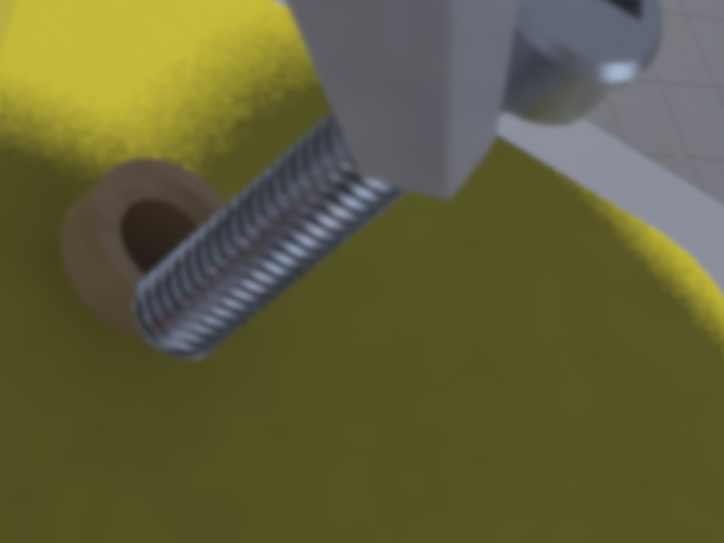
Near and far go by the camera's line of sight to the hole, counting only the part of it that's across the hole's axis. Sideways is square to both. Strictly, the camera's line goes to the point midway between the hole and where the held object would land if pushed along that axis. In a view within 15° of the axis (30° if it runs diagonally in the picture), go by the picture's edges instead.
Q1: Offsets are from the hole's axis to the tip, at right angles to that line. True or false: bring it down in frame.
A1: False
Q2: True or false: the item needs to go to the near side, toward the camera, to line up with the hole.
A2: False
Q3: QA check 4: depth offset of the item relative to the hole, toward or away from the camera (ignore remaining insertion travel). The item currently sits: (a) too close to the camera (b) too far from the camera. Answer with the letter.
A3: a
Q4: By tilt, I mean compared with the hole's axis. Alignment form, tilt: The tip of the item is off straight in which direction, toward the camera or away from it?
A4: The tip is off straight by 4° away from the camera.
